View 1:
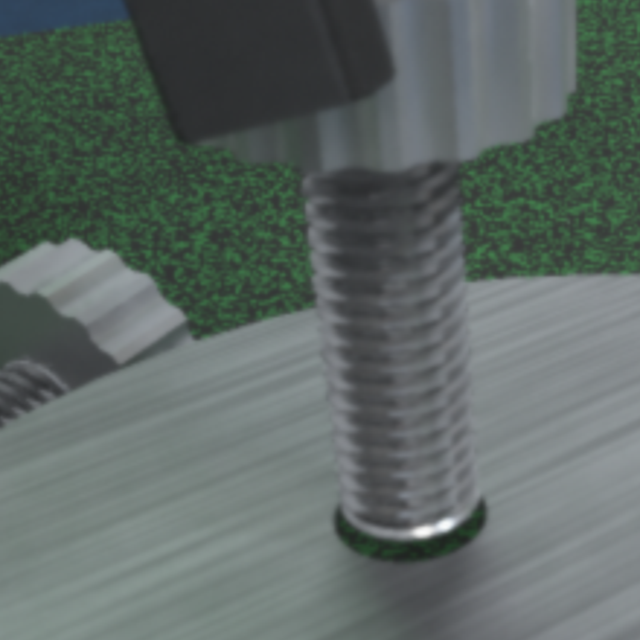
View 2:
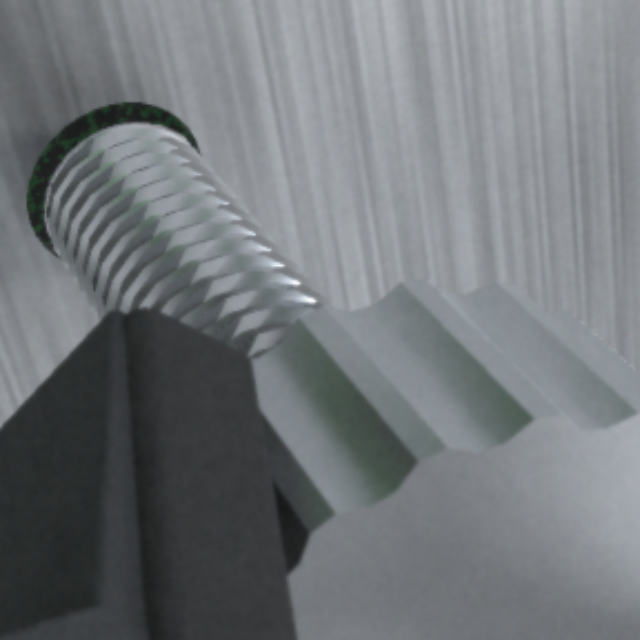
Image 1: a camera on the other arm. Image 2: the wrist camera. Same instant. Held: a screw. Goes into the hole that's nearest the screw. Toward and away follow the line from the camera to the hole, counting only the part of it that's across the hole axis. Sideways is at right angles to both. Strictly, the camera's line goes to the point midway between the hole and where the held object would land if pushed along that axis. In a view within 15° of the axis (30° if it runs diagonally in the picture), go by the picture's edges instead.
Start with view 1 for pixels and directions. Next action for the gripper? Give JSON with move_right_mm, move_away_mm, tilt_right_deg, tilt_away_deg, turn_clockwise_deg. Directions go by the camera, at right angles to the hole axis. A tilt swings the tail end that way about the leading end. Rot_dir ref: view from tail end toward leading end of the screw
{"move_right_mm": -0.1, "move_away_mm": -0.1, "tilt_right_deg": 0, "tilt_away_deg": 0, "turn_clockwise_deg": 0}
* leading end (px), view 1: x=409, y=501
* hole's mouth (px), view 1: x=410, y=515
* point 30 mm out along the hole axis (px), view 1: x=388, y=277
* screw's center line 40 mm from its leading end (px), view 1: x=379, y=166
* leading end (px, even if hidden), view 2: x=121, y=196
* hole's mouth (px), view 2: x=115, y=187
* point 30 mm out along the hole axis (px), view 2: x=248, y=365
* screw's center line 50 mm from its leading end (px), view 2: x=383, y=548
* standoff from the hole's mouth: 2 mm
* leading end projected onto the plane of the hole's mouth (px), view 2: x=114, y=187
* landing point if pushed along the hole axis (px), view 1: x=411, y=514
